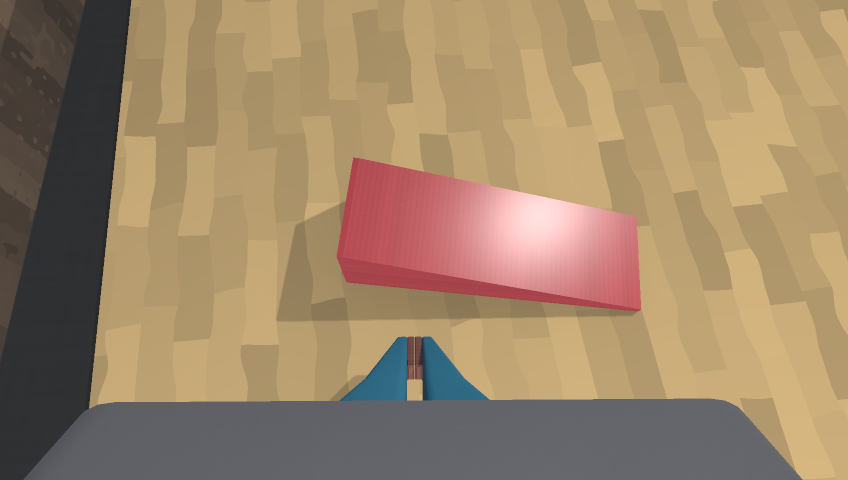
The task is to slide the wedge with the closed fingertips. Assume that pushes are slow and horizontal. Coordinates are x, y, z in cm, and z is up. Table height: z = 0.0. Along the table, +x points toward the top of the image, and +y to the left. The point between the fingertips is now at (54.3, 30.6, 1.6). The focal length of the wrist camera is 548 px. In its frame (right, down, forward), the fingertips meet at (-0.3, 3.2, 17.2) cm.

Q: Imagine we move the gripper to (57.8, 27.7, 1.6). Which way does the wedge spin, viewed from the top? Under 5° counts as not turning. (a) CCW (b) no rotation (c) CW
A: a

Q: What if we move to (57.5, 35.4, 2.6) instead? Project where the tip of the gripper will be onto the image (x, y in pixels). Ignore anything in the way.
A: (264, 235)

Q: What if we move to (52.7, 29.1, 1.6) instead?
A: (464, 396)

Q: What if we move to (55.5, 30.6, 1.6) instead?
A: (414, 306)

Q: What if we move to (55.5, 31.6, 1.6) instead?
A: (382, 305)
